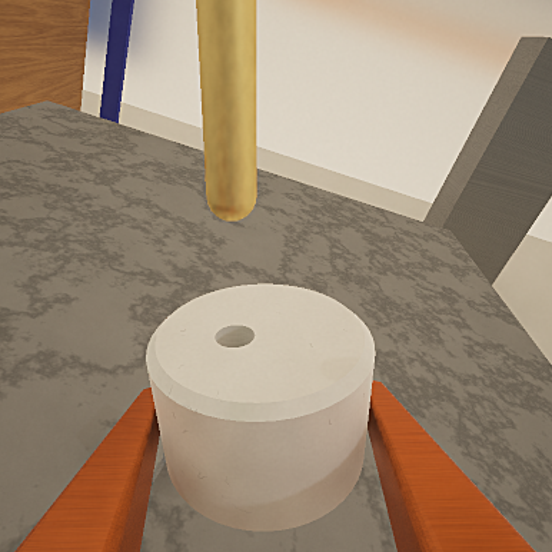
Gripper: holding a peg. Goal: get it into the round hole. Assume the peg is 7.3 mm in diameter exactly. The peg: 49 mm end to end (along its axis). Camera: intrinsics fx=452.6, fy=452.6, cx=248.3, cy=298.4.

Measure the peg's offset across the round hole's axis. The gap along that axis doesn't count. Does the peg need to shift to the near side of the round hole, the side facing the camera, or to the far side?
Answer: far
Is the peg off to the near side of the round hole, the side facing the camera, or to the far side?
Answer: near
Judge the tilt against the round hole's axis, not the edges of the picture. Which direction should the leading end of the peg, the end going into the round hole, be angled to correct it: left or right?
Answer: right
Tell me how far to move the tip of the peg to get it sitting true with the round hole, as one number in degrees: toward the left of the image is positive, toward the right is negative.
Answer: -2°
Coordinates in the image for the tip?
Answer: [232, 219]
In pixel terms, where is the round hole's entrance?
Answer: [234, 335]
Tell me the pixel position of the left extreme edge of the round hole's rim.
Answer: [214, 337]
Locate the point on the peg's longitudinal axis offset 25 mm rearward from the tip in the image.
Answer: [227, 23]
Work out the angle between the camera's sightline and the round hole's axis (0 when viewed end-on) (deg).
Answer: 56 degrees
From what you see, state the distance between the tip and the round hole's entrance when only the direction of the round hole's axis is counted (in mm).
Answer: 27.8 mm
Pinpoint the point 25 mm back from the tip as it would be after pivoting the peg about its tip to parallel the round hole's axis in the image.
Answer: [218, 23]
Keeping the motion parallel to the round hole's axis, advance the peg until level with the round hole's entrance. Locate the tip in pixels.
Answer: [242, 367]
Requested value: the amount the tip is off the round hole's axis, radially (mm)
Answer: 10.4 mm
